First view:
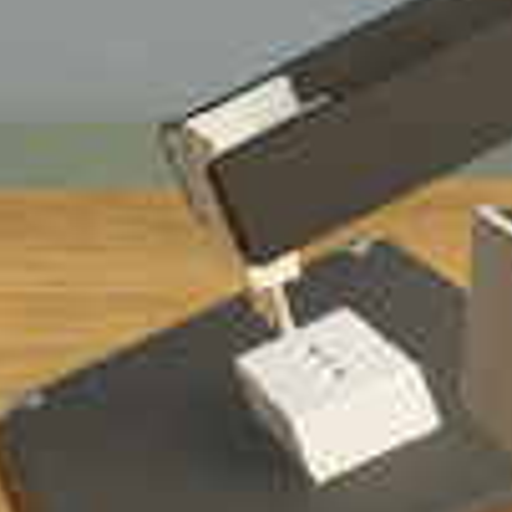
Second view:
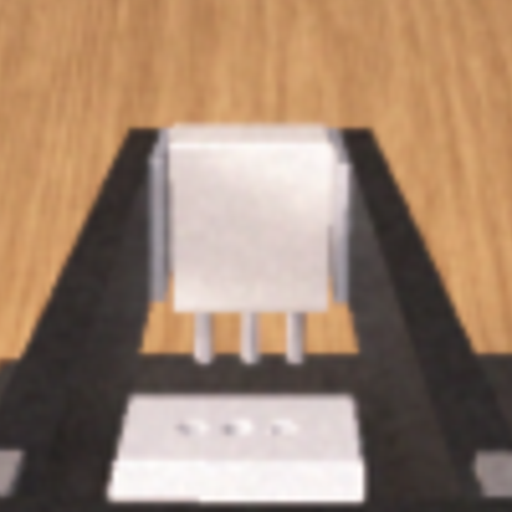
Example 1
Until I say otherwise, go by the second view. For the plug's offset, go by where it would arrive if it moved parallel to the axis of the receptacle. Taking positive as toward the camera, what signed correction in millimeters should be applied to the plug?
+3 mm
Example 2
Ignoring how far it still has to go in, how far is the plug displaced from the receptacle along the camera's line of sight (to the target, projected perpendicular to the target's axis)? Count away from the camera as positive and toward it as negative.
+3 mm
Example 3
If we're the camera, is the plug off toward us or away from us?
away from us
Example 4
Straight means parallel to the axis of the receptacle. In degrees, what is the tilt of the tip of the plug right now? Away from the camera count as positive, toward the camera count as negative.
+6°
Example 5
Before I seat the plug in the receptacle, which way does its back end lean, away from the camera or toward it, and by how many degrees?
Toward the camera, by 6 degrees.
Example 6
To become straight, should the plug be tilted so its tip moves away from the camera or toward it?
It should be tilted so its tip moves toward the camera.
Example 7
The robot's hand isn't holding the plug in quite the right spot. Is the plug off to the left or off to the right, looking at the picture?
It's off to the right.
